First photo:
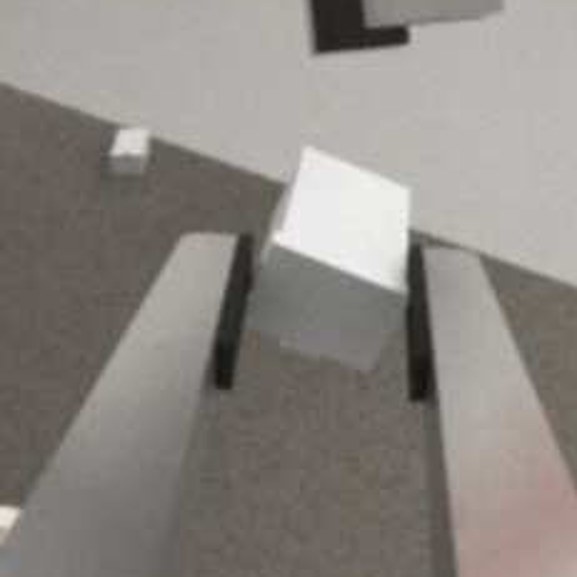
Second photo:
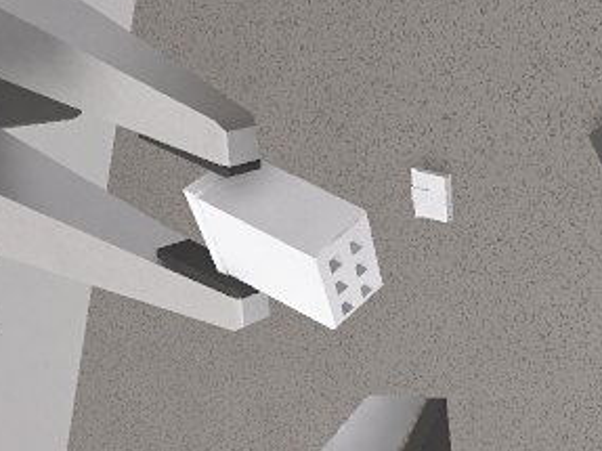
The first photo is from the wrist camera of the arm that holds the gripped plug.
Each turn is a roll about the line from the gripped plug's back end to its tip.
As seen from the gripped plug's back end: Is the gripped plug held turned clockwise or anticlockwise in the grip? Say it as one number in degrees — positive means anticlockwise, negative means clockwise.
-19
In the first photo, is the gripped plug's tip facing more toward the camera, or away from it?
Away
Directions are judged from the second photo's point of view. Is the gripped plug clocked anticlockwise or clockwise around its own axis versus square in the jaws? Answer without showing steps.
Anticlockwise
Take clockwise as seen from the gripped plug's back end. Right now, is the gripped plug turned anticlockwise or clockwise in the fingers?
Clockwise
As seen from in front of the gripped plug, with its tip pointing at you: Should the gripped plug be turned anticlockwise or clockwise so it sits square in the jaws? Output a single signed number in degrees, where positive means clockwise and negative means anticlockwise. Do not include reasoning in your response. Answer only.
19
